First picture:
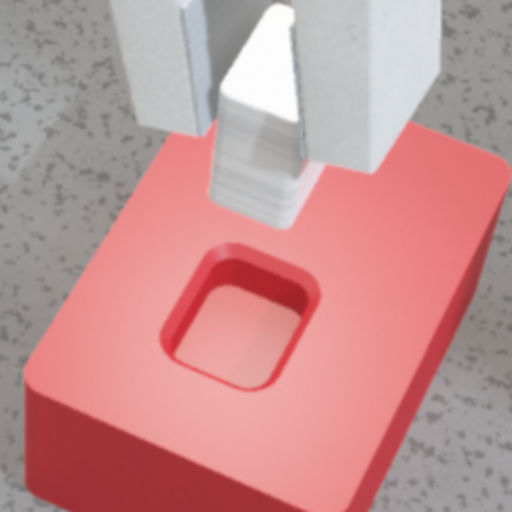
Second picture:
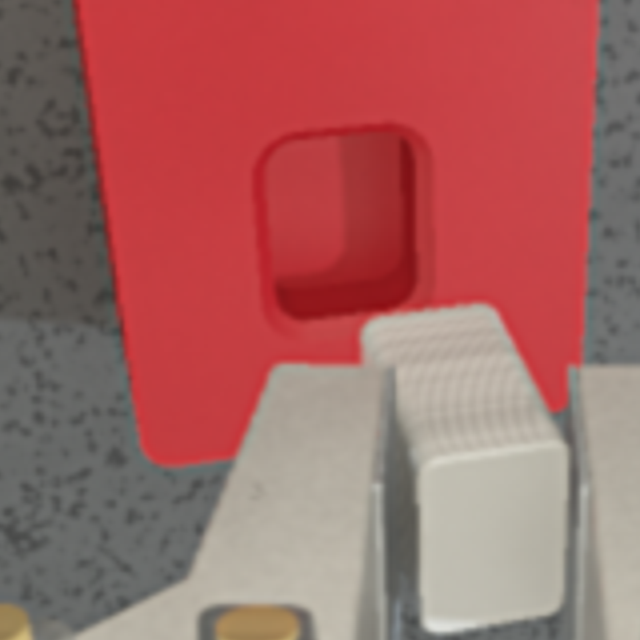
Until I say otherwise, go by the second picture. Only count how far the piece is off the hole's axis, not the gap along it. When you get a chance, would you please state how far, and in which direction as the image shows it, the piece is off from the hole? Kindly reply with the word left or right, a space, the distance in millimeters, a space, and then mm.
right 1.2 mm
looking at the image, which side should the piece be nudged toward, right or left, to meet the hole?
left
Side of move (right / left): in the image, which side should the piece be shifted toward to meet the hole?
Left
